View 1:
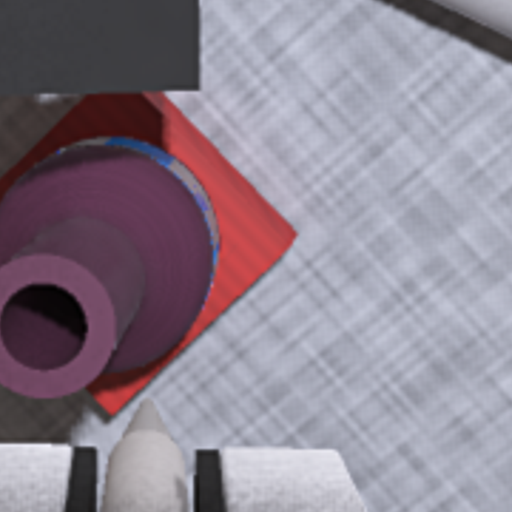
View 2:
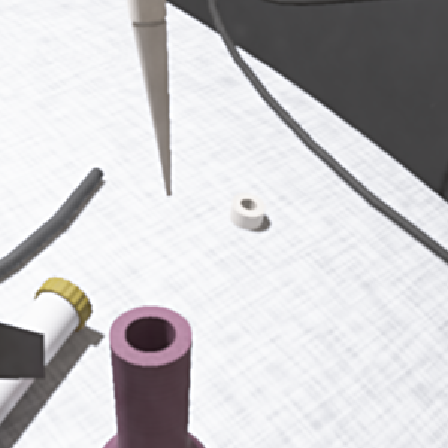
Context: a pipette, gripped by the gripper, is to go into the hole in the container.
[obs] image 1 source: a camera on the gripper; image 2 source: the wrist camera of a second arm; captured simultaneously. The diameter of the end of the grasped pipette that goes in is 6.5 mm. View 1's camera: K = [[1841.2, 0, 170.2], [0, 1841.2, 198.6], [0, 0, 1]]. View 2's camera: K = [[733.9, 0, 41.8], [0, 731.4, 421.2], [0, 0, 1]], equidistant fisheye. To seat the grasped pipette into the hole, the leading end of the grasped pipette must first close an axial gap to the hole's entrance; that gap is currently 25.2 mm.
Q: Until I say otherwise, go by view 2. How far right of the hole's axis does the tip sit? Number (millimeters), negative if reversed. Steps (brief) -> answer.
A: Tip at [169, 195], hole at [150, 334]
Gap along the axis ≈ 25.2 mm
Pushed straight in, it lands at [170, 286]
Its miss has a component of 21.1 px right
Scale that way ≈ 4.55 px/mm
Offset = 21.1 / 4.55 = 4.6 mm
=> 4.6

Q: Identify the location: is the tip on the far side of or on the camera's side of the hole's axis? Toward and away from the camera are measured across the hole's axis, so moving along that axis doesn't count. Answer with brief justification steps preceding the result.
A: View 2: tip at [169, 195], hole at [150, 334]
View 1: tip at [147, 403], hole at [43, 326]
Let g be the gap along the axis, d the offset away from view 2's camera, and s the offset to the right in view 2
s ≈ 4.7 mm
In view 2 it looks 28.3 mm out along the axis: 0.7 g + 0.72 d - 0.02 s = 28.3
In view 1 it looks -0.9 mm out along the axis: 0.23 g - 0.66 d + 0.71 s = -0.9
Solving: g = 25.0 mm, d = 15.1 mm
=> far side

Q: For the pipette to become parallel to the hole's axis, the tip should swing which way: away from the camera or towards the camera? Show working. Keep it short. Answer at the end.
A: Tip at [169, 195]
30 mm back along its center line: [153, 58]
If it were straight, that would be at [164, 63]
The difference has a component of 6.2 px away from the camera
At about 2.22 px/mm, that's 6.2 / 2.22 = 2.8 mm
Its tail end leans asin(2.8 / 30) = 5° that way, so its tip points towards the camera
=> away
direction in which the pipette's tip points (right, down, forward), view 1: [-0.01, -0.04, 1.00]
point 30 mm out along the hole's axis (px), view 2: [145, 221]
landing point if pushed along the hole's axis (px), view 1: [166, 358]

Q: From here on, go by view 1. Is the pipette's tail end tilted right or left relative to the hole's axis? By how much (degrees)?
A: right, 5°

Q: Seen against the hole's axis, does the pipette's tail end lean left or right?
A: right
